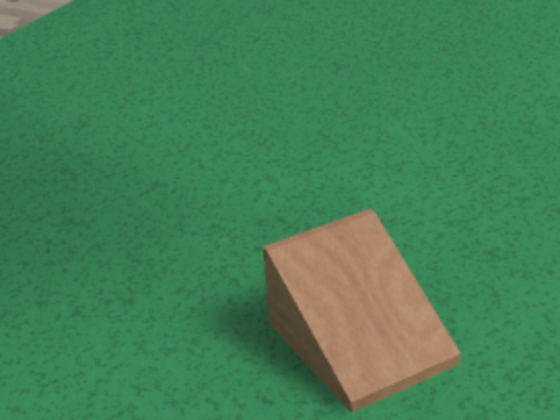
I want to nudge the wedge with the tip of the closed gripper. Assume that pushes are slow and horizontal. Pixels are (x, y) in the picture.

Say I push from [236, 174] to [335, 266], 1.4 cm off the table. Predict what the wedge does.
It slides along with almost no turn.
